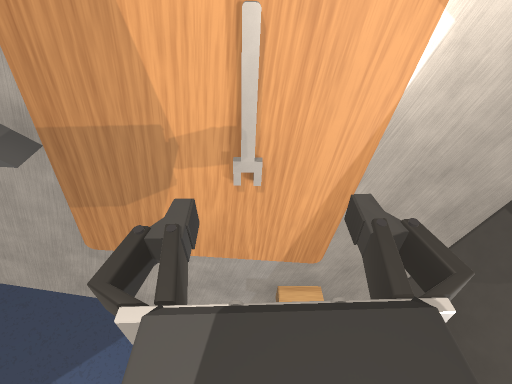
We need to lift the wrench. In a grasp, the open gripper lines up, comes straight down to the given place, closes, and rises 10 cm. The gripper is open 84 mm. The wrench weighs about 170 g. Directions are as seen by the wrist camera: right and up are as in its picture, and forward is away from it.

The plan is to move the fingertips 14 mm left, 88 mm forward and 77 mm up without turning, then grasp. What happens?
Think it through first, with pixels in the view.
Open fingertips: (203, 117) and (297, 115)
Their height above the table: 17 mm
Way in: clear.
Between the pads: nothing. They close 9 mm short of it.
Answer: The fingers miss it, and close on air.

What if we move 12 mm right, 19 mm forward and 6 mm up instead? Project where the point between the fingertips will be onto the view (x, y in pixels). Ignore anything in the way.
(289, 197)

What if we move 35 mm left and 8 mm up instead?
(209, 195)

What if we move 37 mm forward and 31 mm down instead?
(269, 249)

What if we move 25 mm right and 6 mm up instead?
(316, 198)
